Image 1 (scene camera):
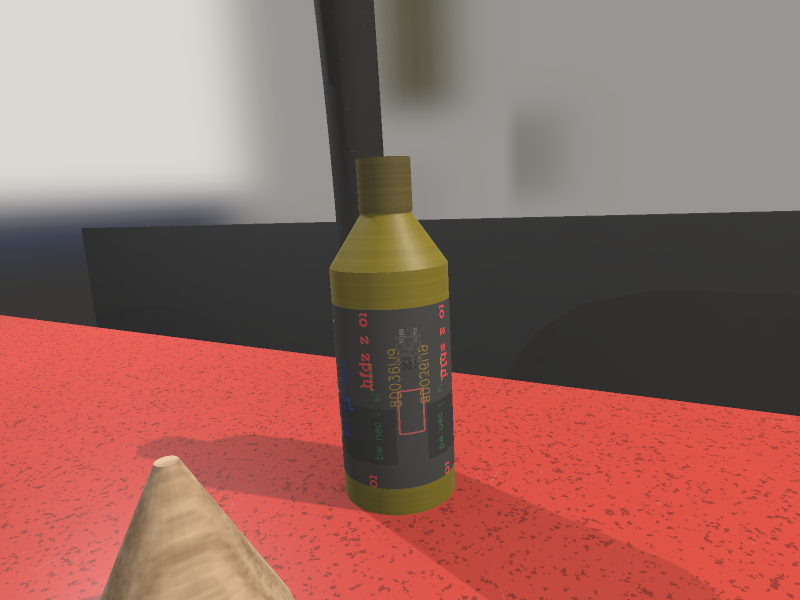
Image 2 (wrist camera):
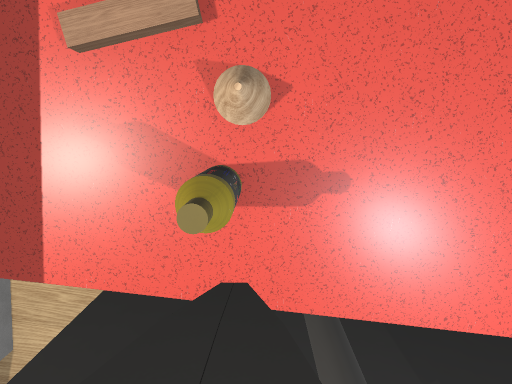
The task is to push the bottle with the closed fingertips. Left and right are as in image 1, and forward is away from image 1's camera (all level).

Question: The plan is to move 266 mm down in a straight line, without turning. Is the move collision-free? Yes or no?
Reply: No
